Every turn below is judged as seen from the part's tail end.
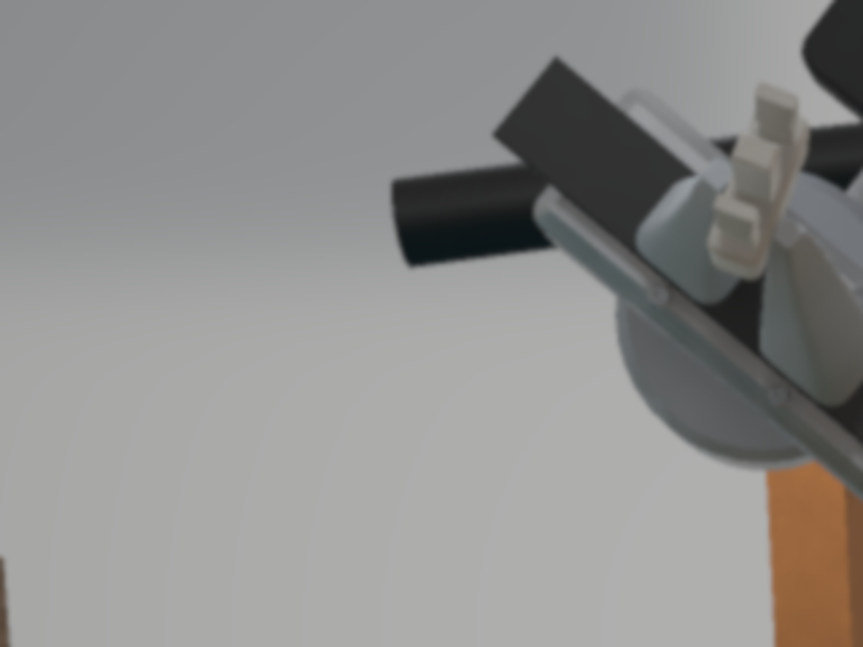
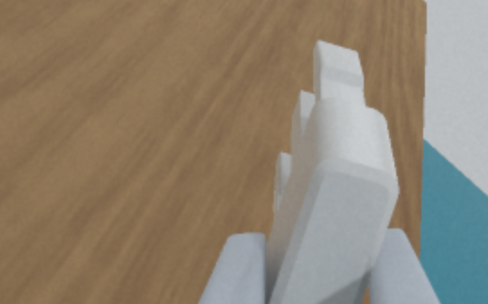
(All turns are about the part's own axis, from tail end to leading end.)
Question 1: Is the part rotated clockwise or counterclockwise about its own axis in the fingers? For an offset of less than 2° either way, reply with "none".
Clockwise

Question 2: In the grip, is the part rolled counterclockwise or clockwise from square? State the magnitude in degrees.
Clockwise, 19.1°
